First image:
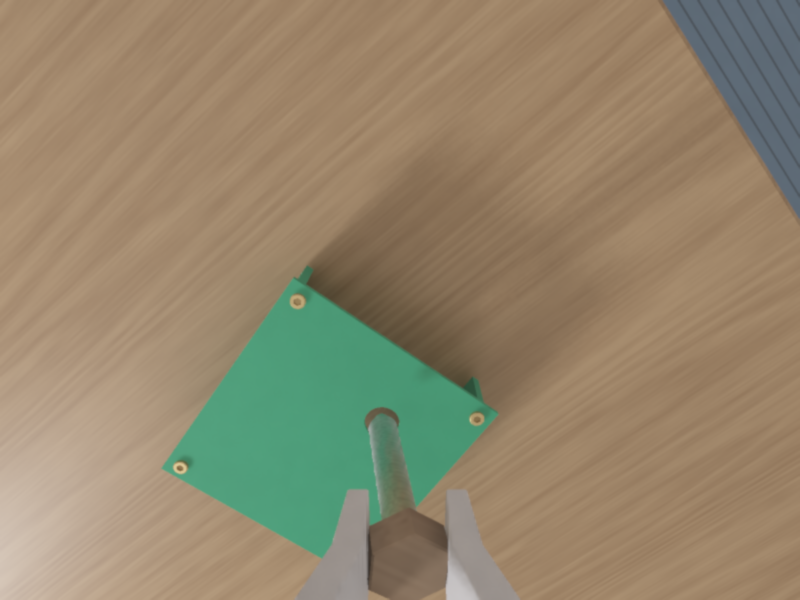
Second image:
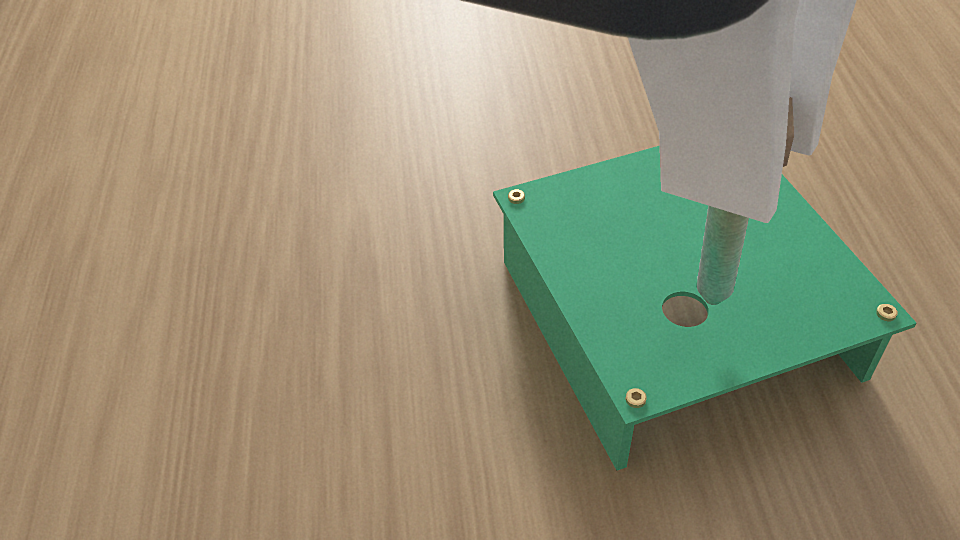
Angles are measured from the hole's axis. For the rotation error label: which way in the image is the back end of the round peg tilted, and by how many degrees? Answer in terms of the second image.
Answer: Left, 2°

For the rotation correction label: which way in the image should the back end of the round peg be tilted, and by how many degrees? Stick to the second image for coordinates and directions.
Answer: Right, 2°

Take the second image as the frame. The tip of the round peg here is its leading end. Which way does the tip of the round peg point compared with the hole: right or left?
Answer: Right

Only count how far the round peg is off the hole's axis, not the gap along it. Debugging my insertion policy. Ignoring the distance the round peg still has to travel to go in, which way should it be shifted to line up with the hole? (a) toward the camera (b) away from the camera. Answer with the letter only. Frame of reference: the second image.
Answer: b

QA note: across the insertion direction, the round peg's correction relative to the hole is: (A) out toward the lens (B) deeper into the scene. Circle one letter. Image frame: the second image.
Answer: B

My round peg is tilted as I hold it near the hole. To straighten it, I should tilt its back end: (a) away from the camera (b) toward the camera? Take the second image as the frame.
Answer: a

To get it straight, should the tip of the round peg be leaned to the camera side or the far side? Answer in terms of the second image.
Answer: Lean it 8° to the camera side.

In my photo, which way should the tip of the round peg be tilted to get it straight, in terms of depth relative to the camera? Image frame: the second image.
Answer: Toward the camera

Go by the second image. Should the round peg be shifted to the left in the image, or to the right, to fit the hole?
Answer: It should be shifted to the left.

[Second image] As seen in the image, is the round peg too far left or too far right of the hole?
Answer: Too far right
